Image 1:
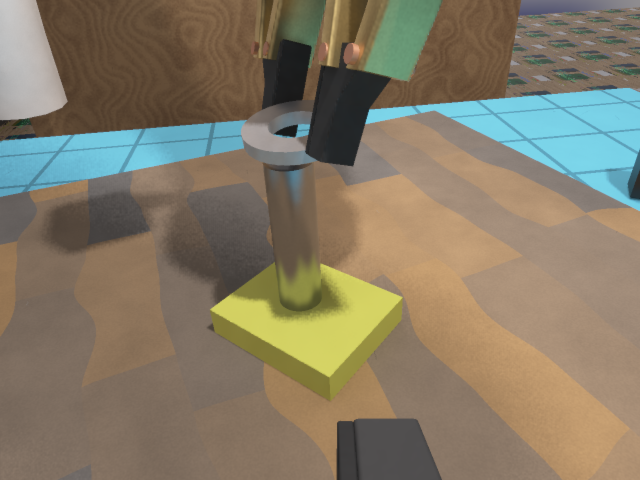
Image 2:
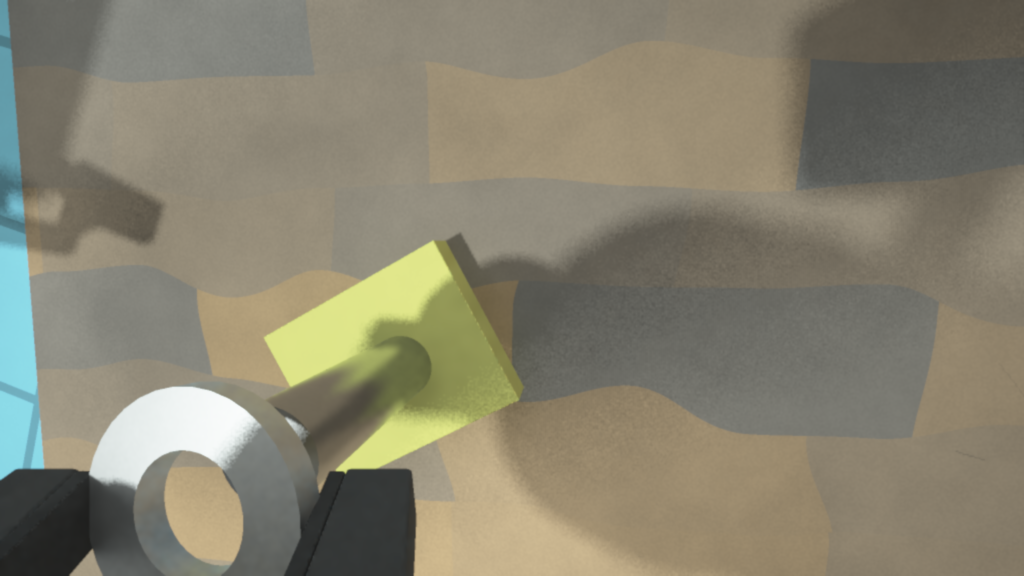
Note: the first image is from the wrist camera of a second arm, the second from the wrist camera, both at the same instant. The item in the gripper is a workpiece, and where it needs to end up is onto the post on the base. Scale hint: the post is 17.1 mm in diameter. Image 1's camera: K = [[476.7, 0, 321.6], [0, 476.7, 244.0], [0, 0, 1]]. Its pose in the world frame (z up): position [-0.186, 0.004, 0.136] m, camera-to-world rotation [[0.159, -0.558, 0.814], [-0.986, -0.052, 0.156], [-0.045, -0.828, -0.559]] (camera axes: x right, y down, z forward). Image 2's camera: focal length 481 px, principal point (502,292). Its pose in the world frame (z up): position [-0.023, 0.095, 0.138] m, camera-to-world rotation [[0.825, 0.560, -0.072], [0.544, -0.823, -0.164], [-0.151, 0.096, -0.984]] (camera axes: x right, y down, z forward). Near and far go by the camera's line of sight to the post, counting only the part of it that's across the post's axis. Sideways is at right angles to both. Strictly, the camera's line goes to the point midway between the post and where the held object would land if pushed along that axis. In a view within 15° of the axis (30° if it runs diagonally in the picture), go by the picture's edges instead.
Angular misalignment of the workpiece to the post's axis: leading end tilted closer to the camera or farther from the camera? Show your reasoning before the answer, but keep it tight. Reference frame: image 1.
If it were straight, the workpiece would be seen about 69° from end-on
It's seen about 62° from end-on
Its back end leans 69 - 62 = 7° closer to the camera, so its leading end points farther from the camera
Answer: Farther

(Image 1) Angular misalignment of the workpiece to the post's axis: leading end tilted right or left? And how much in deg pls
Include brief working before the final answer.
Leading end at (297,137)
10 mm back along its center line: (293,107)
If it were straight, that would be at (295,106)
The difference has a component of 2.1 px left
At about 3.27 px/mm, that's 2.1 / 3.27 = 0.6 mm
Its back end leans asin(0.6 / 10) = 3° that way, so its leading end points right
Answer: Right, 3 deg

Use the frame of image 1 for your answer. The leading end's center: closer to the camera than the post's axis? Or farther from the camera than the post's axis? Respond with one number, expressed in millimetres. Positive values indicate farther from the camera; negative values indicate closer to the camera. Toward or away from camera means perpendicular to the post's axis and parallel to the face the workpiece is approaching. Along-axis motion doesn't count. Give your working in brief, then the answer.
Image 1: leading end at (297,137), post at (288,160)
Image 2: leading end at (215,502), post at (268,458)
Let g be the gap along the axis, d the offset away from image 1's camera, and s the offset to the right in image 1
s ≈ 3.6 mm
In image 1 it looks 7.0 mm out along the axis: 0.92 g + 0.4 d = 7.0
In image 2 it looks 0.8 mm across the axis (down is positive): 0.81 d + 0.58 s = 0.8
Solving: g = 8.3 mm, d = -1.6 mm
Answer: -1.6
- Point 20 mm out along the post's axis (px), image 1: (282,99)
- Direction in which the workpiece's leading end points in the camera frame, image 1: [0.10, 0.75, 0.65]
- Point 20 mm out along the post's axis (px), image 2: (160,533)
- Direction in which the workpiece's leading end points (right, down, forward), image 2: [0.23, 0.00, 0.97]
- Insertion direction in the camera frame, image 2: [0.15, -0.10, 0.98]
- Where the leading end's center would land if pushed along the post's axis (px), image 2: (253,475)
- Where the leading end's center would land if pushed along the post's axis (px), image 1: (299,161)

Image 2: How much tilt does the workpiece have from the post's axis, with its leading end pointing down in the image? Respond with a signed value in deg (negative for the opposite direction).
+7
